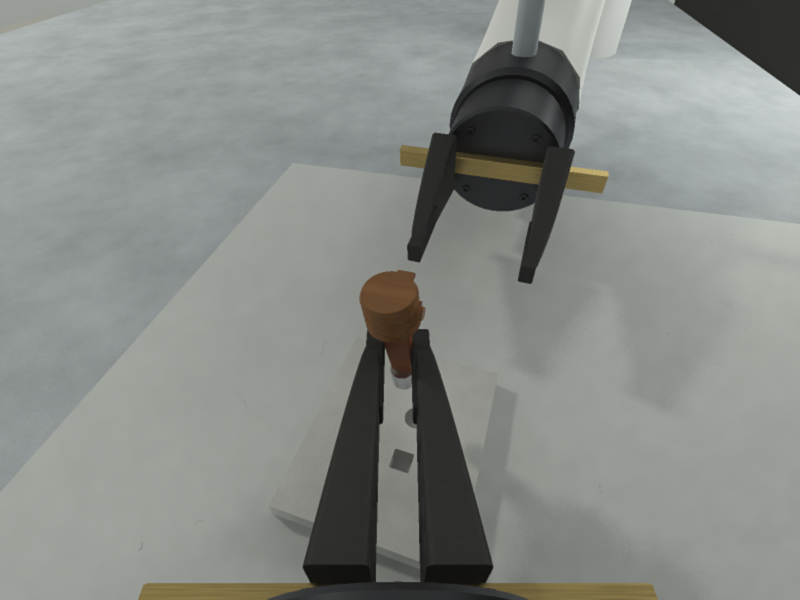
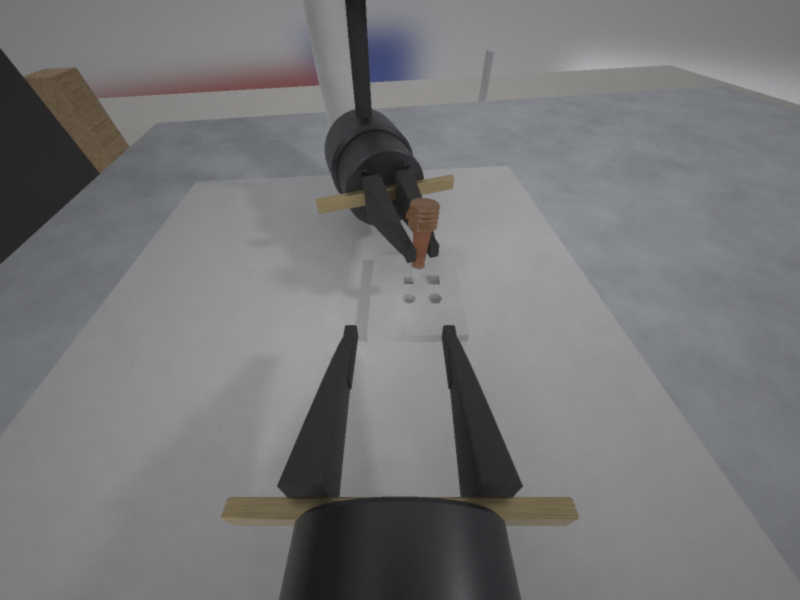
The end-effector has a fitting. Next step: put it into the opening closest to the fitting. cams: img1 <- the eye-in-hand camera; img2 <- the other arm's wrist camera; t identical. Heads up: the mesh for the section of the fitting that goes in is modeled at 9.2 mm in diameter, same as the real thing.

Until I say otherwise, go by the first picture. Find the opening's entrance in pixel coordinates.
[416, 418]
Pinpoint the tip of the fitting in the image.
[404, 379]
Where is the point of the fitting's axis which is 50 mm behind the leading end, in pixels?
[388, 294]
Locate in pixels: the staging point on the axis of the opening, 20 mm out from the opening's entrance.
[417, 390]
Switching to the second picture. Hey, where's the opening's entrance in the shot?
[408, 298]
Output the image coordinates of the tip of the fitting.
[417, 275]
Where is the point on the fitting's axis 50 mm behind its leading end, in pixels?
[424, 206]
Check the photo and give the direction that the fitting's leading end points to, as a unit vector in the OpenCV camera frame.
[-0.05, 0.75, 0.66]
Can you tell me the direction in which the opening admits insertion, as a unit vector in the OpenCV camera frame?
[0.02, 0.66, 0.75]
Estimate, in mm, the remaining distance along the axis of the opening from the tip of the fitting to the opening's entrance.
24.4 mm
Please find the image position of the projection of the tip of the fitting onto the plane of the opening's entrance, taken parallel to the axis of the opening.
[416, 298]
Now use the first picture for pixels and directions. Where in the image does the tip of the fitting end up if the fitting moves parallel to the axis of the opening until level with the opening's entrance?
[403, 413]
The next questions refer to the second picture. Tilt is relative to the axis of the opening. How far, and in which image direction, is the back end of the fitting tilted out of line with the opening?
4° to the right
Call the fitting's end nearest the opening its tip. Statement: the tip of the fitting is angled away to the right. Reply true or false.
false
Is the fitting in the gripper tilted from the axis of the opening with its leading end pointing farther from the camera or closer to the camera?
Closer
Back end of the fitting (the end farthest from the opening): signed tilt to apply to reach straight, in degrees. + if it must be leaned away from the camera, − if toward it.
-7°
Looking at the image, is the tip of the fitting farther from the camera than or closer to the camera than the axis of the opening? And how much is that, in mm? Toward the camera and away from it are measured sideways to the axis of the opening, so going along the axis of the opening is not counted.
Closer, 0.2 mm
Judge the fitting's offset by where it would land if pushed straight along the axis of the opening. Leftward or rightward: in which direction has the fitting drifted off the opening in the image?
Rightward
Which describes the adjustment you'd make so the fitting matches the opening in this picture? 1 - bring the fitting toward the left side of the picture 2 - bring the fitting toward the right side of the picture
1
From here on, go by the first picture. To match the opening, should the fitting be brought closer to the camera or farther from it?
Closer
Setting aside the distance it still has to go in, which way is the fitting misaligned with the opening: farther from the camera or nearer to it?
Farther
